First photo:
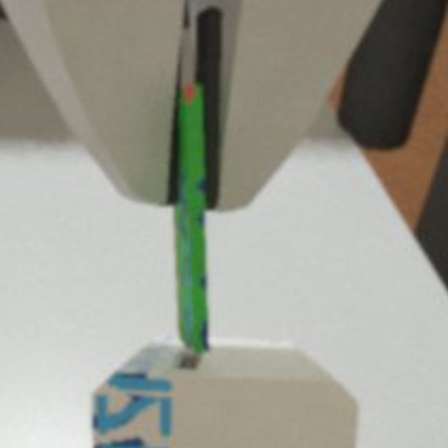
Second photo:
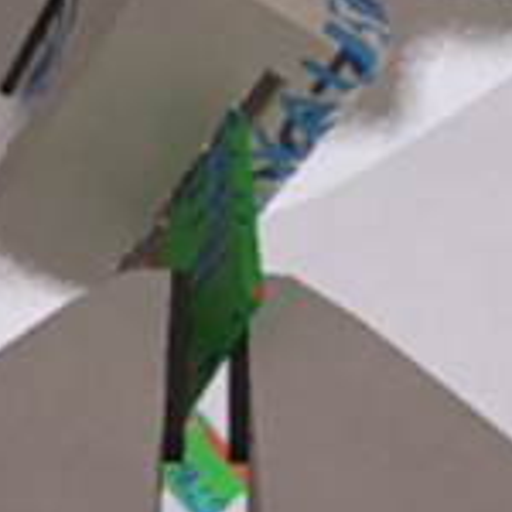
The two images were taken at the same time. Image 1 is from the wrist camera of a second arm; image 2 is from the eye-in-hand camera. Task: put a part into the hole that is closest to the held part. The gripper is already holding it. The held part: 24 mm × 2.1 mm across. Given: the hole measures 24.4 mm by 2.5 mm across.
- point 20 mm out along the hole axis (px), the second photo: (217, 257)
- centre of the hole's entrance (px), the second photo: (218, 153)
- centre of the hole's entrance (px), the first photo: (189, 359)
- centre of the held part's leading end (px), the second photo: (194, 187)

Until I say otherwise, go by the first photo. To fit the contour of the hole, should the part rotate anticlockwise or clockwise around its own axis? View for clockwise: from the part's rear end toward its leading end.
clockwise
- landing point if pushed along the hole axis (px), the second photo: (195, 180)
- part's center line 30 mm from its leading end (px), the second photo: (203, 363)
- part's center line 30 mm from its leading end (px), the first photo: (184, 122)

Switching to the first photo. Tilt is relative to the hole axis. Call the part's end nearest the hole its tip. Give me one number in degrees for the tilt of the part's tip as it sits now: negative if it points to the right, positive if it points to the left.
-3°

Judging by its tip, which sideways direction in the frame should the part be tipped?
Left
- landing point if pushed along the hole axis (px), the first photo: (192, 356)

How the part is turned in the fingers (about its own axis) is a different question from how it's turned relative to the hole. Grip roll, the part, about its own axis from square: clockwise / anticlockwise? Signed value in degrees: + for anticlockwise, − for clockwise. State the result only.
-23
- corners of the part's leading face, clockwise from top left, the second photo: (228, 106), (245, 112), (164, 260), (148, 255)
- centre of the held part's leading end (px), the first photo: (192, 345)
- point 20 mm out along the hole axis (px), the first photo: (191, 209)

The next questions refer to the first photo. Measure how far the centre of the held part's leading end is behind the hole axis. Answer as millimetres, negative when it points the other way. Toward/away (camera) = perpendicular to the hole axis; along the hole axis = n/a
4.8

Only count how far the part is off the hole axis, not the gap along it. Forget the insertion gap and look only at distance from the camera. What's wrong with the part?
Too far from the camera.

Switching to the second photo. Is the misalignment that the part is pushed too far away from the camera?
Yes
